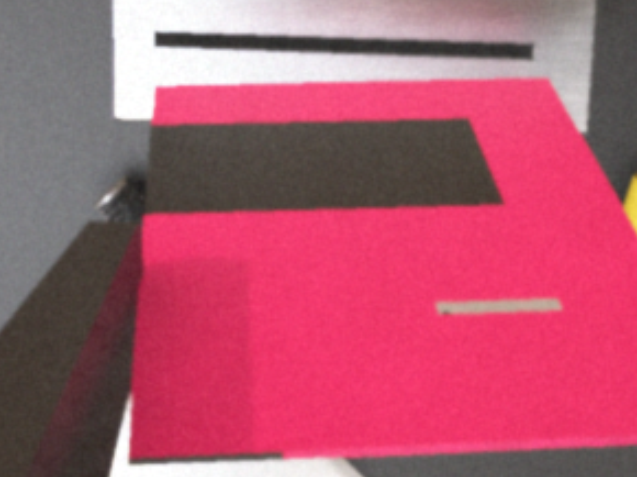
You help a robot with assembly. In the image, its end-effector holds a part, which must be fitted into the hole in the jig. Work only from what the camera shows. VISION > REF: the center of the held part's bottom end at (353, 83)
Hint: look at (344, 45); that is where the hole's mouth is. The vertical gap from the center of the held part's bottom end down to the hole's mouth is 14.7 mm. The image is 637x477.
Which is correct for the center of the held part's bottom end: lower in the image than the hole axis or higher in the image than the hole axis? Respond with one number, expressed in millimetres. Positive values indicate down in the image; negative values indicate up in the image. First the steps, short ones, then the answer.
Leading end at (353, 83), hole at (344, 45)
Gap along the axis ≈ 14.7 mm
Pushed straight in, it lands at (354, 62)
Its miss has a component of 16.7 px down in the image
Scale that way ≈ 6.75 px/mm
Offset = 16.7 / 6.75 = 2.5 mm
Answer: 2.5
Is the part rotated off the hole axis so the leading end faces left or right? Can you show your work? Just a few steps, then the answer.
Leading end at (353, 83)
50 mm back along its center line: (396, 253)
If it were straight, that would be at (352, 183)
The difference has a component of 44.6 px right
At about 9.44 px/mm, that's 44.6 / 9.44 = 4.7 mm
Its tail end leans asin(4.7 / 50) = 5° that way, so its leading end points left
Answer: left
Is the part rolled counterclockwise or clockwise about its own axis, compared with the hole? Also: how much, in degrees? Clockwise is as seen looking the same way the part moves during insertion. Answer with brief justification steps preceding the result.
Across its leading end, its midline runs from (164, 86) to (537, 80)
Matched to the hole, that would run from (164, 82) to (537, 84)
So it's rolled about 1° counterclockwise
Answer: 1° counterclockwise
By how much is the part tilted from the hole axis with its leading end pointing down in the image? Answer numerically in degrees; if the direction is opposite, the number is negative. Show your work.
Leading end at (353, 83)
50 mm back along its center line: (396, 253)
If it were straight, that would be at (352, 183)
The difference has a component of 72.9 px down in the image
At about 9.03 px/mm, that's 72.9 / 9.03 = 8.1 mm
Its tail end leans asin(8.1 / 50) = 9° that way, so its leading end points up in the image
Answer: -9
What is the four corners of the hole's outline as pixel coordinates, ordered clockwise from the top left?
(154, 31), (533, 44), (532, 59), (154, 47)
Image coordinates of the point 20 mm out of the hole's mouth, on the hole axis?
(343, 73)
